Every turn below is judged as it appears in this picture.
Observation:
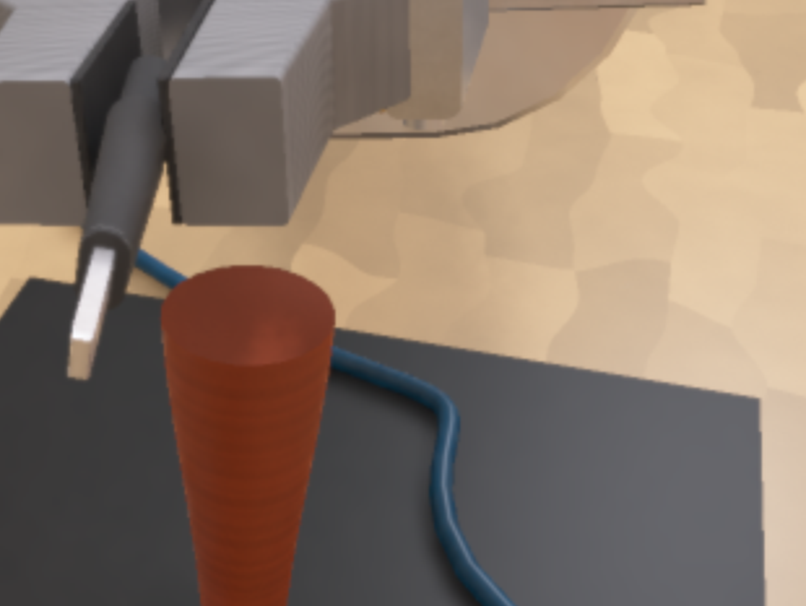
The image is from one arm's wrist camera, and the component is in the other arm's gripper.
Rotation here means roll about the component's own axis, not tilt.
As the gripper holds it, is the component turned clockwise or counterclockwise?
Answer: Clockwise
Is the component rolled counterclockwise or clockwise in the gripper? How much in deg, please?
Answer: Clockwise, 13.5°
